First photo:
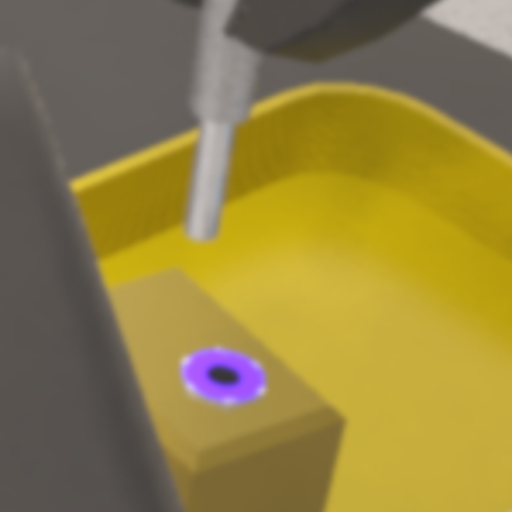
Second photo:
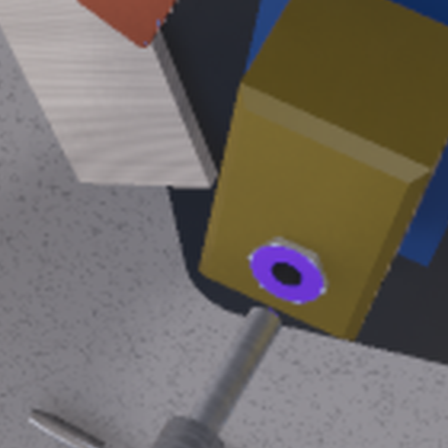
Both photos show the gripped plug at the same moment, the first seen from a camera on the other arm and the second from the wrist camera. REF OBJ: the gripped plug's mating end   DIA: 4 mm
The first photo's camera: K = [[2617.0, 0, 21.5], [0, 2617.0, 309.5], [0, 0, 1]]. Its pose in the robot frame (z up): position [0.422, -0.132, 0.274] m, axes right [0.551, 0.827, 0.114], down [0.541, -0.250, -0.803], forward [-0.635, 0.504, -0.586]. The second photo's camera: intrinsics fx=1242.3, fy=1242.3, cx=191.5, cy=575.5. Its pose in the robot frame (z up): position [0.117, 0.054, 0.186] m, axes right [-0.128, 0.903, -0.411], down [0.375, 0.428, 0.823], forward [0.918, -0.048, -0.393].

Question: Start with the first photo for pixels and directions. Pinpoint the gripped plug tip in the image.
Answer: [200, 234]

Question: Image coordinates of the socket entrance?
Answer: [223, 375]

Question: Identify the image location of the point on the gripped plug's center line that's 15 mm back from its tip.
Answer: [217, 128]

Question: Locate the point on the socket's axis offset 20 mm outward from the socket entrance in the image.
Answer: [251, 236]

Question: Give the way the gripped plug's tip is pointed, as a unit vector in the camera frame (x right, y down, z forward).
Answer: [-0.08, 0.79, 0.61]

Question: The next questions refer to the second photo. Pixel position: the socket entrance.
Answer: [286, 274]

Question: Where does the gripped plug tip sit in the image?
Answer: [267, 316]

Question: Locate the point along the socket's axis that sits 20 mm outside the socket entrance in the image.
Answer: [222, 397]

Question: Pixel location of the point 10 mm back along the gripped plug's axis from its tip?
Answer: [228, 382]

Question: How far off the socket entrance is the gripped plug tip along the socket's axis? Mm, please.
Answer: 13.8 mm

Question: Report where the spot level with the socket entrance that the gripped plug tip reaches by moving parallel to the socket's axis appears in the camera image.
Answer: [313, 228]

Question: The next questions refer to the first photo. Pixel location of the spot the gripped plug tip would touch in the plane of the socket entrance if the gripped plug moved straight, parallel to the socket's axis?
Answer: [183, 327]

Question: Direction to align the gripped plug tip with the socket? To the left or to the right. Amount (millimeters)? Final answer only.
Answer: 5.8 mm right

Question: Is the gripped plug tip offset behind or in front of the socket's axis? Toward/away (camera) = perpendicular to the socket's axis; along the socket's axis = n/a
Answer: behind

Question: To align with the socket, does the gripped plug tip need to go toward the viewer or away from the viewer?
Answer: toward

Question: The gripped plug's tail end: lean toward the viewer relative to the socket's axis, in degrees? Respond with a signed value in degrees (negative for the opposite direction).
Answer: 2

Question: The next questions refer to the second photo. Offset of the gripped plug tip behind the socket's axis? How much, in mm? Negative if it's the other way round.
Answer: -9.8

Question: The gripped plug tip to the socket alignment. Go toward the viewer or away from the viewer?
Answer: away
